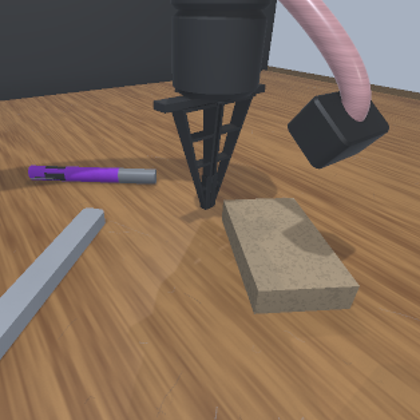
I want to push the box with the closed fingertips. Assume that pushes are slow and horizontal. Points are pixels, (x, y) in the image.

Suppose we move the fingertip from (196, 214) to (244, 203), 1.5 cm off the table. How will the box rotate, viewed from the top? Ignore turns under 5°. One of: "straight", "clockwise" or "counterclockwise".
clockwise
